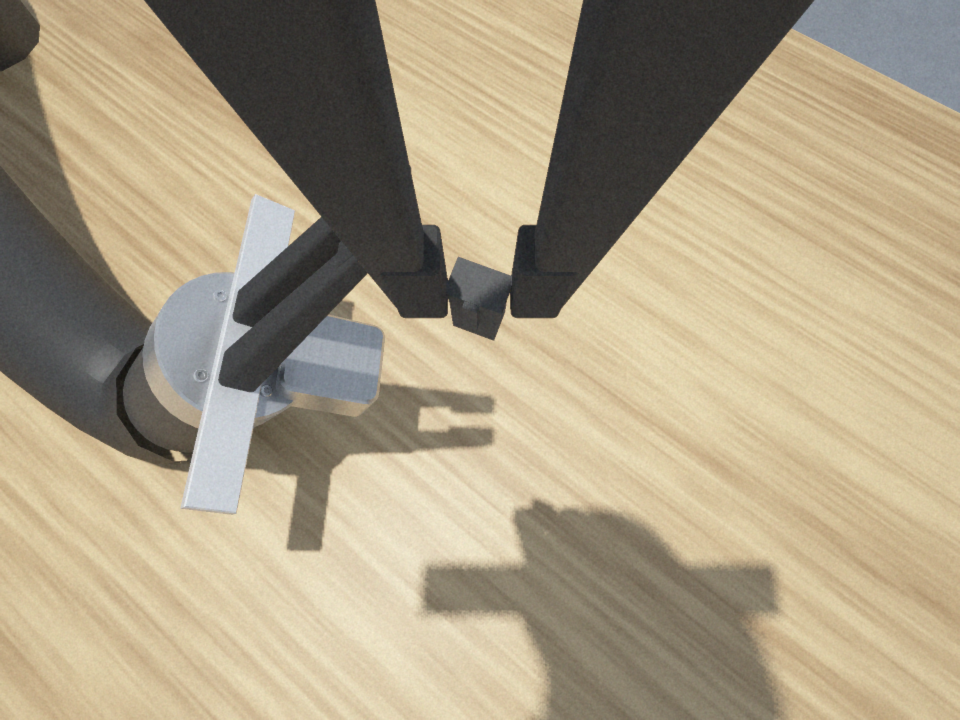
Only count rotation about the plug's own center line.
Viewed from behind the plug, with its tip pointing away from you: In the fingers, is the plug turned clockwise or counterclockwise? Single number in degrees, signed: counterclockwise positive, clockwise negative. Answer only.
-21

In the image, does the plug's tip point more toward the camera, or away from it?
away
